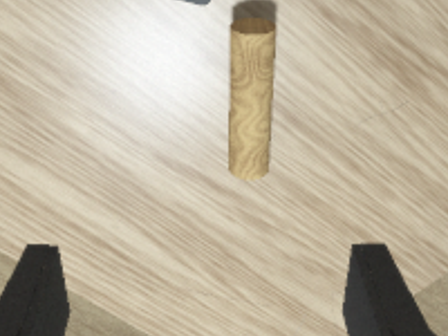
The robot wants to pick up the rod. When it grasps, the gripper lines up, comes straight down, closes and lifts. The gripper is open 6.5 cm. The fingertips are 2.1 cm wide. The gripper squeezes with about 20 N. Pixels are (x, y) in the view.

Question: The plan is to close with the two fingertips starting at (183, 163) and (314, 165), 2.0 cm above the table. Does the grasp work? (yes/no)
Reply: no
